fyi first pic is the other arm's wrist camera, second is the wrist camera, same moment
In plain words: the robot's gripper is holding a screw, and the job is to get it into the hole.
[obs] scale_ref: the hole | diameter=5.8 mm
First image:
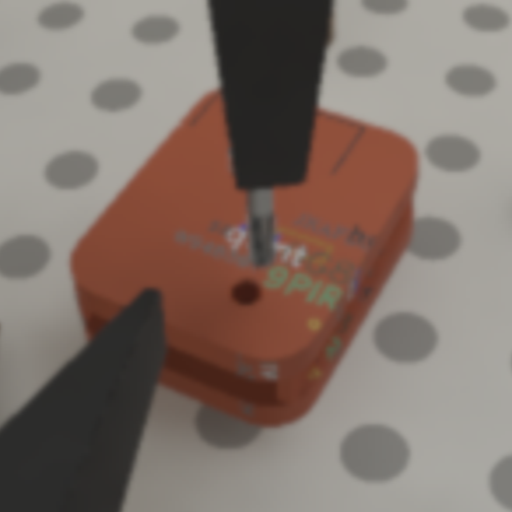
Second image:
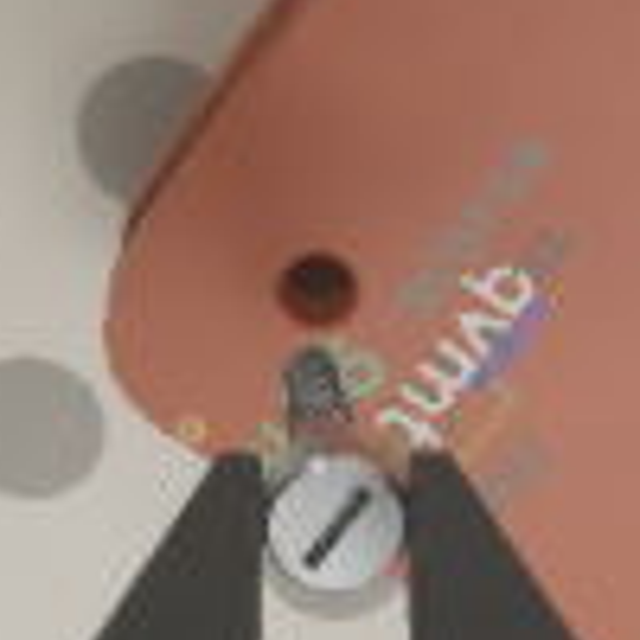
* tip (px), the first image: x=262, y=259
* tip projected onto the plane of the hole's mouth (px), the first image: x=264, y=289
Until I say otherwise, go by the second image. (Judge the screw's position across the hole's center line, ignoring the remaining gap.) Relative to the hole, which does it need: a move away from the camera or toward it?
toward
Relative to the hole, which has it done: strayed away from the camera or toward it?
away
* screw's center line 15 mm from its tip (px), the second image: x=326, y=458
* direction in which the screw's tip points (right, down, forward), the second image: [-0.03, -0.35, 0.94]
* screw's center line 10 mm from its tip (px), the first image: x=260, y=218
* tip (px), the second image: x=314, y=376
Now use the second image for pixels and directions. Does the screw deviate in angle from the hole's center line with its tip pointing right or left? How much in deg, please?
3° left
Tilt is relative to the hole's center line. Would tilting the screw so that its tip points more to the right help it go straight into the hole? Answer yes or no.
yes
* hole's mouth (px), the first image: x=246, y=291
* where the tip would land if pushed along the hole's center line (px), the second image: x=315, y=334
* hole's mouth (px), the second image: x=317, y=292
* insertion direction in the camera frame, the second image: [0.03, -0.35, 0.94]
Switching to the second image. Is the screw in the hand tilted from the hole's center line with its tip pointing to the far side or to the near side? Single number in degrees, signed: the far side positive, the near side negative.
0
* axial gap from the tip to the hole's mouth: 8 mm
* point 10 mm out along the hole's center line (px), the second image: x=316, y=340
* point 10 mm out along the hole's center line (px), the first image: x=243, y=255
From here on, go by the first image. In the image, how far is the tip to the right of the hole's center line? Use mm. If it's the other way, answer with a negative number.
3
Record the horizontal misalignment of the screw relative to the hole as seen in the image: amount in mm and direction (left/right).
3 mm right
